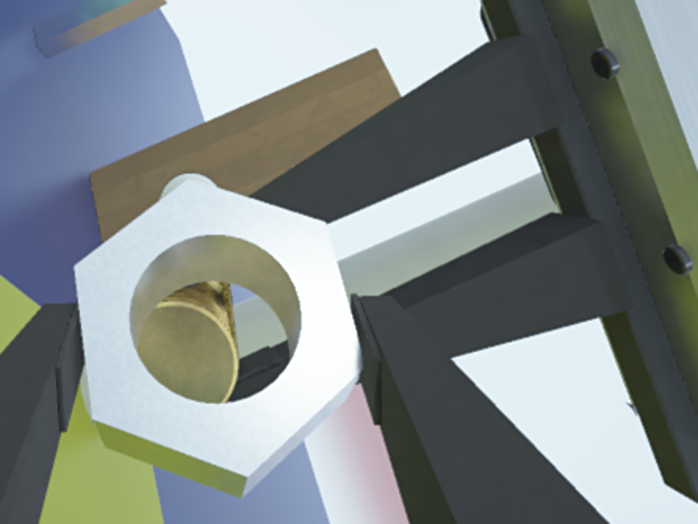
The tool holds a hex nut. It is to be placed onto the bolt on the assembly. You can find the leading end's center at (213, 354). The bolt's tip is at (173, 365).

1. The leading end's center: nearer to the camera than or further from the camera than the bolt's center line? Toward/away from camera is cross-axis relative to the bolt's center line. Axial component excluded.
nearer
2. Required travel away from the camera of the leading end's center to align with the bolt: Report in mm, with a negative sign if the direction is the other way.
5.6
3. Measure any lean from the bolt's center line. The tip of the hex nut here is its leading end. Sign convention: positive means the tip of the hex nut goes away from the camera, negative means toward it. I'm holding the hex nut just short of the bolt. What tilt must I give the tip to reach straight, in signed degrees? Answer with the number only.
-33
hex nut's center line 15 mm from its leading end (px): (215, 320)
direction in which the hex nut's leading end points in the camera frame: [-0.01, 0.52, 0.85]
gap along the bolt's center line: 11.9 mm
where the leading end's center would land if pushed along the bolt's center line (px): (212, 330)
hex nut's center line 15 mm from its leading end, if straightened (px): (214, 392)
